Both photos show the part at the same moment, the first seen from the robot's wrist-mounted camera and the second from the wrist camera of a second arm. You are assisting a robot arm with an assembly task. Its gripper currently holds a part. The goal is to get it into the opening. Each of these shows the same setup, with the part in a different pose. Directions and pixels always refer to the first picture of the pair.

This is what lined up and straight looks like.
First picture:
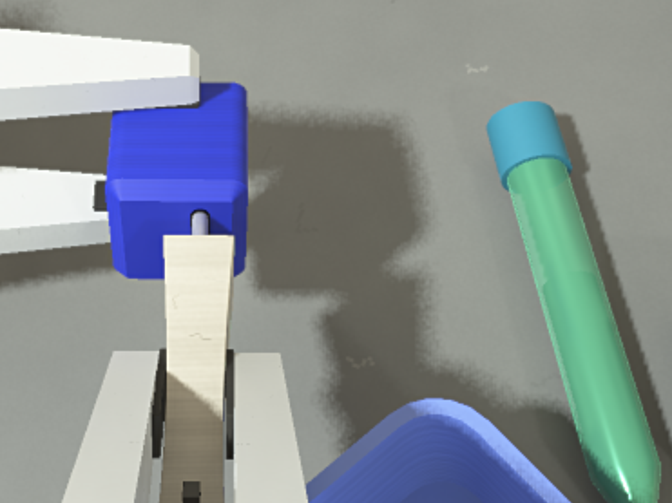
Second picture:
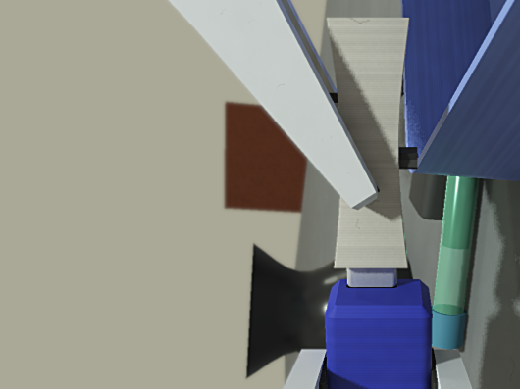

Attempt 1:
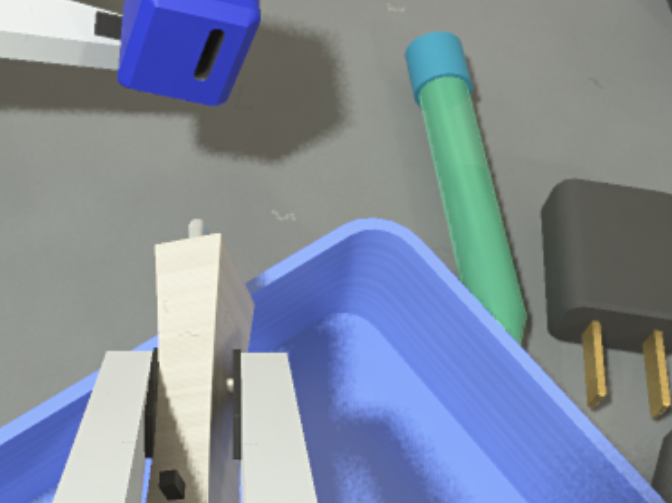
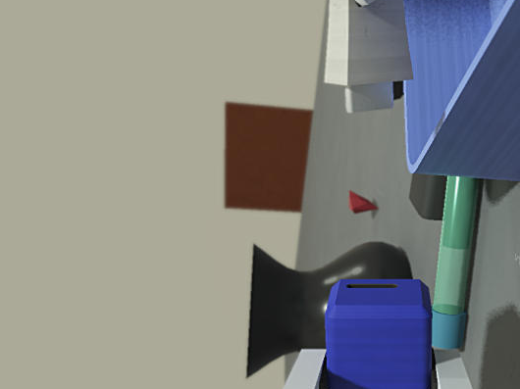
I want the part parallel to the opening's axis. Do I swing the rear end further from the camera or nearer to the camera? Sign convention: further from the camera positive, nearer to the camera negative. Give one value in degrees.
2
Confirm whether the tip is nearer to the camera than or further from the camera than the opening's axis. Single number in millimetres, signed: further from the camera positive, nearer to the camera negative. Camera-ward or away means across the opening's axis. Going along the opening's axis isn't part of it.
0.0
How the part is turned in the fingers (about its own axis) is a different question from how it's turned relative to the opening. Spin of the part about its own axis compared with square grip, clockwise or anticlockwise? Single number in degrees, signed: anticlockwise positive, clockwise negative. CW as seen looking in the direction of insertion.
18
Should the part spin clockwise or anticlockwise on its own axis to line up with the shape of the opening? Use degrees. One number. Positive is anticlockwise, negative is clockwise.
-34
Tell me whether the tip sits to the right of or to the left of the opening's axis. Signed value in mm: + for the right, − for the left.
0.0

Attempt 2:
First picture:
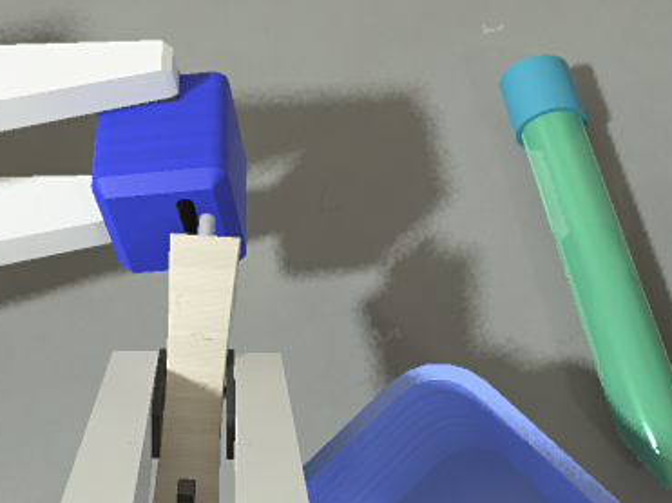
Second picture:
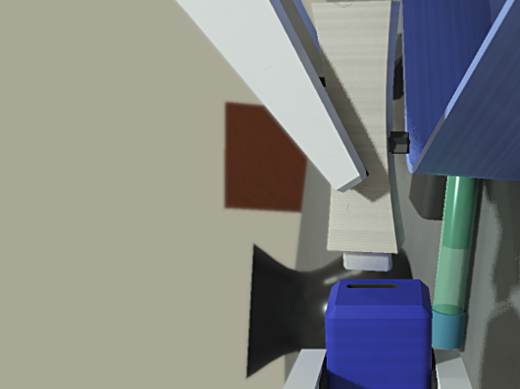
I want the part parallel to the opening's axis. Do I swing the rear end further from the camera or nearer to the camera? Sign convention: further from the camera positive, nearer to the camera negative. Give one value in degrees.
1
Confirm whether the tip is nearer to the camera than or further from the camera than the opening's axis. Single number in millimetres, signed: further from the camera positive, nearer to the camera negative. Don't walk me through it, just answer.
-1.7
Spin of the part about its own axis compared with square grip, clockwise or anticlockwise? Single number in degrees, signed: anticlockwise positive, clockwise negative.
-2
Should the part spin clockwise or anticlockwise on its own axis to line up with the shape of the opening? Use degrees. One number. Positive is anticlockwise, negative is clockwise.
11
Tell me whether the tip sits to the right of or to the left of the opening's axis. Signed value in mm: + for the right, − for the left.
2.6
